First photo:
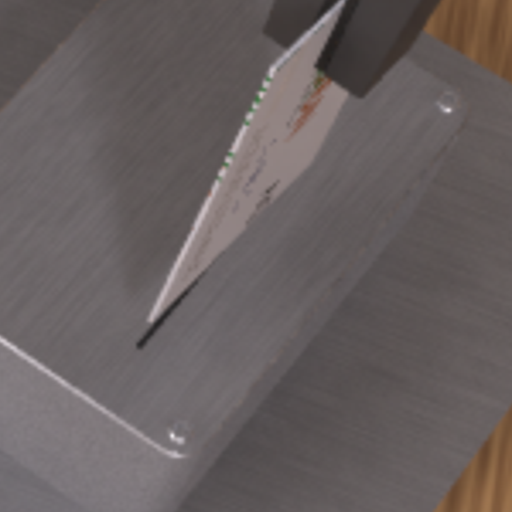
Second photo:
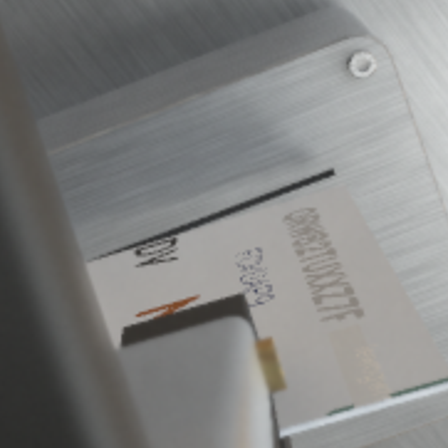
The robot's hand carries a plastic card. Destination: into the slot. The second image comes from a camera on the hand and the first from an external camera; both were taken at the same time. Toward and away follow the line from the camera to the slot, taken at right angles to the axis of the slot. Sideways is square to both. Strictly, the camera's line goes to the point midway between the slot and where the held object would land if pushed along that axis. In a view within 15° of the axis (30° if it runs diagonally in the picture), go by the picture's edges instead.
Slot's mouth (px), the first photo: [210, 261]
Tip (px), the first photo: [231, 240]
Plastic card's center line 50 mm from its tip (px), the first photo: [304, 97]
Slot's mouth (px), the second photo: [193, 224]
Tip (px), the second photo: [195, 231]
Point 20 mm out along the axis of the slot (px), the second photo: [196, 259]
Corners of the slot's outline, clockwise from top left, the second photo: [59, 271], [327, 170], [330, 177], [62, 278]
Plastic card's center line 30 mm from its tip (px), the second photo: [201, 287]
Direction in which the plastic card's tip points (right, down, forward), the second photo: [0.01, -0.27, 0.96]
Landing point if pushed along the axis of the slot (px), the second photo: [193, 213]
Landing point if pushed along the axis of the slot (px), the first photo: [216, 268]
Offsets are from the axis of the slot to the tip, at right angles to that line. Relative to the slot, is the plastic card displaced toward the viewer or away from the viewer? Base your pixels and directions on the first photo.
Toward the viewer
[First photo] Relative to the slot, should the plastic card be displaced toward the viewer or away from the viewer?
Away from the viewer
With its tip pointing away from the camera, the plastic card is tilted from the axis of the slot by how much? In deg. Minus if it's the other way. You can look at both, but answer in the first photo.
1
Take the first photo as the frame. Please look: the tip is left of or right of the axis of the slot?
Right
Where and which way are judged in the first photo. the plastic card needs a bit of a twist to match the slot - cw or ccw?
ccw
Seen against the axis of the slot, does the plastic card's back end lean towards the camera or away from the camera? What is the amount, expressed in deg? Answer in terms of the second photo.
Towards, 1°
